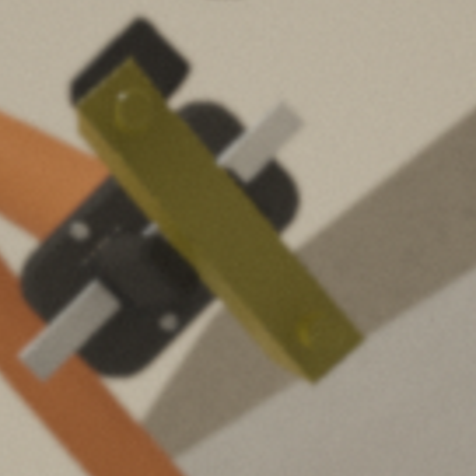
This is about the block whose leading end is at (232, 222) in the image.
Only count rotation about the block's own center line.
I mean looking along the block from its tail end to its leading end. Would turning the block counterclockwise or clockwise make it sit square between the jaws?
Clockwise
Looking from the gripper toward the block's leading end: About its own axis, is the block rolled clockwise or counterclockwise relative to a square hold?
Counterclockwise
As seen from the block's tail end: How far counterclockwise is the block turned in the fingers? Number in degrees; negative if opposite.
3.8
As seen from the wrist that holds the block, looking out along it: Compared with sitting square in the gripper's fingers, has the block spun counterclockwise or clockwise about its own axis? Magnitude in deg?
Counterclockwise, 3.8 degrees
